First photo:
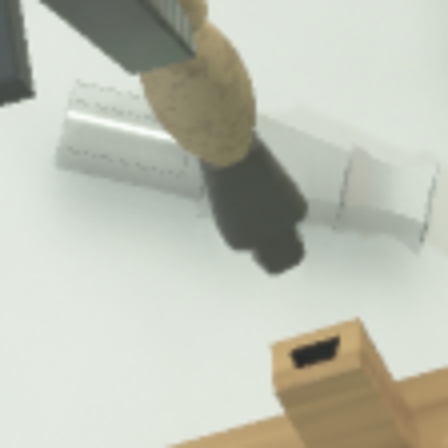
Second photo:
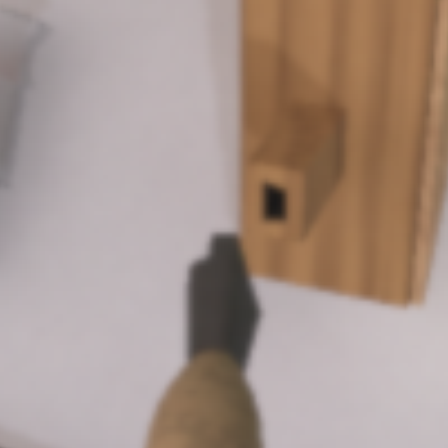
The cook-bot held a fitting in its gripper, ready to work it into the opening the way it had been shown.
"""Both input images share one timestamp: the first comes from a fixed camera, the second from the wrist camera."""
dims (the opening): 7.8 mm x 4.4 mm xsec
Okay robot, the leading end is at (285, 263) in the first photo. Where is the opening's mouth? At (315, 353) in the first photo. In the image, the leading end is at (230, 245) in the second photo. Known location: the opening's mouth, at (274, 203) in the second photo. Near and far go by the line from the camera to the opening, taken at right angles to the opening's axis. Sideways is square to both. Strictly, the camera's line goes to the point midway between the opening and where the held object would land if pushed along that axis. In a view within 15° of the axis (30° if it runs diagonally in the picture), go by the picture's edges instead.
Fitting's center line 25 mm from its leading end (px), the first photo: (245, 182)
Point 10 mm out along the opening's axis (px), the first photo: (289, 309)
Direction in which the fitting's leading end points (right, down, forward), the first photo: [0.39, 0.40, 0.83]
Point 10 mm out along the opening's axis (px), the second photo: (253, 234)
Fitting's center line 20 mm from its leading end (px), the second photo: (222, 309)
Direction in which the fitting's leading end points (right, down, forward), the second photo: [0.10, -0.41, 0.90]
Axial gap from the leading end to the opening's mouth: 18.1 mm
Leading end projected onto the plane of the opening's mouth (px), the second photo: (270, 189)
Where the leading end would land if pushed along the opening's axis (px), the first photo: (332, 344)
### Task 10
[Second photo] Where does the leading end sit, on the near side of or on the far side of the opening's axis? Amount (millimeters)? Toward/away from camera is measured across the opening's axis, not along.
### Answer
1.9 mm to the near side
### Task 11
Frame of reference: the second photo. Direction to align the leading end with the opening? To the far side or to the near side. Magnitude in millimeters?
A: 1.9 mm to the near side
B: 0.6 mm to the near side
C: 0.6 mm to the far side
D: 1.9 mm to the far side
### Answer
D
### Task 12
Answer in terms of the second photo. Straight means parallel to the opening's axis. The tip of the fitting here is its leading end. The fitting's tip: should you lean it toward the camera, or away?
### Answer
toward
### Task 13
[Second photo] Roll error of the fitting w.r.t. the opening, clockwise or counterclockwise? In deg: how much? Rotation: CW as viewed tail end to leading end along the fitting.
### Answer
19 deg counterclockwise
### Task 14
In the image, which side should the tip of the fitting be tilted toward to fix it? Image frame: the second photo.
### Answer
Right
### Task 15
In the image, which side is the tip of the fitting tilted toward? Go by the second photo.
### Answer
Left
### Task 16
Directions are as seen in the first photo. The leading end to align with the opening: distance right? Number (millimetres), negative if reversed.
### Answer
-2.7
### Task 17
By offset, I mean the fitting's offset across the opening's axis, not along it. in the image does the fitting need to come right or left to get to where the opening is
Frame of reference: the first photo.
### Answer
left
